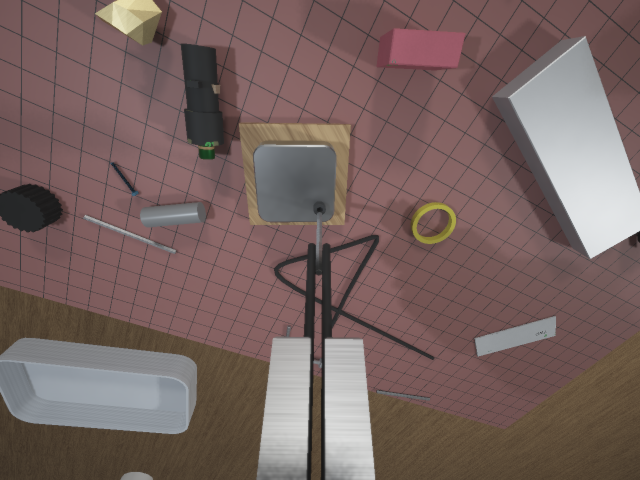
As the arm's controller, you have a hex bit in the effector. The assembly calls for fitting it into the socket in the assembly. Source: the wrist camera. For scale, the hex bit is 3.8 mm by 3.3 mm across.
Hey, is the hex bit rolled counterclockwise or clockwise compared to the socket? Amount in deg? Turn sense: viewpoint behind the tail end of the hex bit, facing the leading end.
Unclear from this view: probably between 20 deg clockwise and 26 deg counterclockwise. A closer look or another angle would help.
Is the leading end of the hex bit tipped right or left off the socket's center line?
Right
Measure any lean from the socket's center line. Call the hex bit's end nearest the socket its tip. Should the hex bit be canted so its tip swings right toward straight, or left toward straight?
Left
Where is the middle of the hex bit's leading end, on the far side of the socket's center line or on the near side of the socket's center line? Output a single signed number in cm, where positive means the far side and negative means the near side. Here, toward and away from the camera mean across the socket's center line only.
0.29
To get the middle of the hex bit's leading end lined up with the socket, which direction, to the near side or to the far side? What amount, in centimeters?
Near side, 0.29 cm
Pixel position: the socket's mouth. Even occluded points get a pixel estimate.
[319, 210]
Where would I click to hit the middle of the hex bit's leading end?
[319, 214]
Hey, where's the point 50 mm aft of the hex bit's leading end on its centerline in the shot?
[319, 250]
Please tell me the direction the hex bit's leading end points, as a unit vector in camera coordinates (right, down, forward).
[0.00, -0.47, 0.88]
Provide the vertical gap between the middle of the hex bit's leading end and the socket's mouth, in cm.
0.07 cm
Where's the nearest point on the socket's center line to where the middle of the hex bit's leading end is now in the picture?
[319, 210]
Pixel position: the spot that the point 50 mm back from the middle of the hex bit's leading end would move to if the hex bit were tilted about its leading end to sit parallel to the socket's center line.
[322, 250]
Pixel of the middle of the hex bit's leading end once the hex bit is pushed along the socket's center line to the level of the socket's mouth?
[319, 213]
